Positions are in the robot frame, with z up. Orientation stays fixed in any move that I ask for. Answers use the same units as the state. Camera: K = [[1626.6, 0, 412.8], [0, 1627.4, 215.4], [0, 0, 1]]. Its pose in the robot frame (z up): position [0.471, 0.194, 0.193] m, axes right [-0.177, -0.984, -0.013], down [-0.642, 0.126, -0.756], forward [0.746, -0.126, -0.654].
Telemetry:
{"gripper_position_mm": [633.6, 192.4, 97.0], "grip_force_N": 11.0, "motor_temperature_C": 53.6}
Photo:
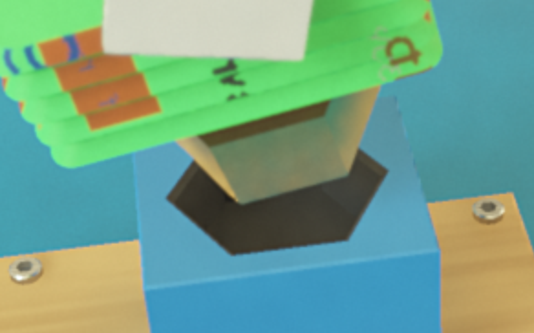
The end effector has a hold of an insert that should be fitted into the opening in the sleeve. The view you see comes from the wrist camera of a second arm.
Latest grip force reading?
11.0 N
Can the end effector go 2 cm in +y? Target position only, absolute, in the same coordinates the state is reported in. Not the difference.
[633.6, 212.4, 97.0]
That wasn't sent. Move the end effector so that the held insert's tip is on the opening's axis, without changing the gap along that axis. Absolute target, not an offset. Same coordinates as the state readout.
[638.5, 193.2, 97.0]
